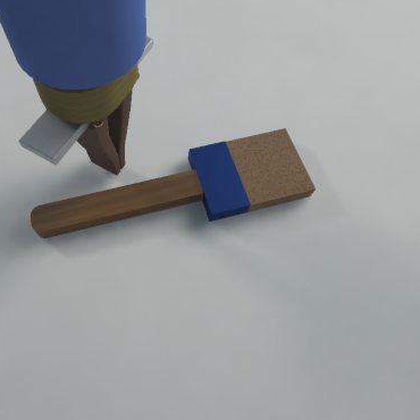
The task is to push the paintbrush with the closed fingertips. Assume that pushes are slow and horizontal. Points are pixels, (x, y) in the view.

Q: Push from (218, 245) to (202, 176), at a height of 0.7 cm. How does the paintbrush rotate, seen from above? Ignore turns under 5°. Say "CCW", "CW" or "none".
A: CCW
